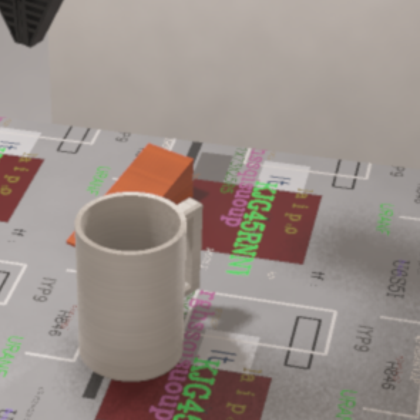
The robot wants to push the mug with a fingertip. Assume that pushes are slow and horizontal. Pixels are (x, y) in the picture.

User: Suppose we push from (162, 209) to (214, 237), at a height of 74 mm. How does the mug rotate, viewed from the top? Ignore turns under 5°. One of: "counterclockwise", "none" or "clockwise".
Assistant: clockwise

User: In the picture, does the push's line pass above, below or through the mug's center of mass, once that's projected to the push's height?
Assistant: Above it
